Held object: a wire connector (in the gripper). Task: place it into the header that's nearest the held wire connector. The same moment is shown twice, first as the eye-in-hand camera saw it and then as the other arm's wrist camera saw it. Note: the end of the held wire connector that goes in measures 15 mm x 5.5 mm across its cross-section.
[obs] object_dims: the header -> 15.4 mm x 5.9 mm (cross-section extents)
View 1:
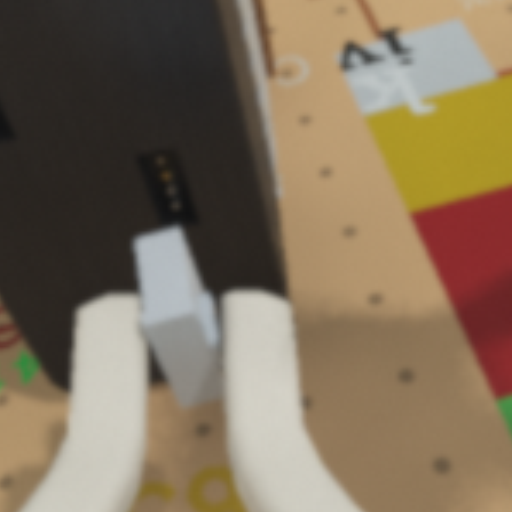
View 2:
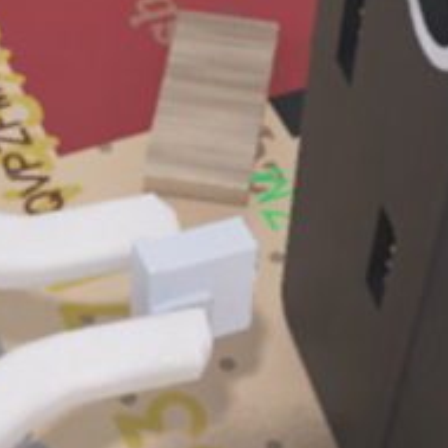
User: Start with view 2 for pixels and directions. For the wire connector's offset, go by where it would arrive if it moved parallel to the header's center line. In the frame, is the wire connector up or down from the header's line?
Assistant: It's up from the line in the frame.
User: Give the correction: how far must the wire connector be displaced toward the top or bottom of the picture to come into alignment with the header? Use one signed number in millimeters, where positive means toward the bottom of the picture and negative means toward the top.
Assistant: +1.7 mm
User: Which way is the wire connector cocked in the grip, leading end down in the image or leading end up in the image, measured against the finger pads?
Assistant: up
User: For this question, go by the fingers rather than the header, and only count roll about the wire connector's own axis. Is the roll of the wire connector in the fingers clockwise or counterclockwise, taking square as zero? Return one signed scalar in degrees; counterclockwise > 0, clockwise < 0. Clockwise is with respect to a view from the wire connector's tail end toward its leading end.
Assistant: 13
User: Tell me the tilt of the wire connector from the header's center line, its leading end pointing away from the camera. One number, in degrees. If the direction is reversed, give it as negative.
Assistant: 5
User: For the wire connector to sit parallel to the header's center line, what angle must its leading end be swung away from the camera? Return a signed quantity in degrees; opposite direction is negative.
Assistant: -5
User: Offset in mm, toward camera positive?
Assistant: 4.2 mm
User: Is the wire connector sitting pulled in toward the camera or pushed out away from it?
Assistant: Pulled in toward the camera, 4.2 mm.
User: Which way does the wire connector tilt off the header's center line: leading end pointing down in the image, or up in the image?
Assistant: up
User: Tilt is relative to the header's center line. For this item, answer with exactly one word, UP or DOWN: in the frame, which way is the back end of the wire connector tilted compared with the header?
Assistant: DOWN
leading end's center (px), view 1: [173, 272]
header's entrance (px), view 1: [169, 191]
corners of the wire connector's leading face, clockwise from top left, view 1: [134, 237], [178, 225], [208, 304], [168, 314]
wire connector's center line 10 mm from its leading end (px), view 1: [182, 331]
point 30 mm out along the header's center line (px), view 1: [172, 359]
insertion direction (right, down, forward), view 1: [-0.03, -0.77, 0.63]
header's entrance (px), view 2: [380, 259]
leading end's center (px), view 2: [246, 272]
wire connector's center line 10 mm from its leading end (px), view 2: [175, 292]
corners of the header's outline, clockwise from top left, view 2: [381, 202], [396, 235], [379, 312], [365, 281]
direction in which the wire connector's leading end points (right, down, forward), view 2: [0.92, -0.30, 0.26]
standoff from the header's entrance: 19.6 mm
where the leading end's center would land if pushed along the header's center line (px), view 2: [388, 244]
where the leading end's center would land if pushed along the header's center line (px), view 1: [170, 167]
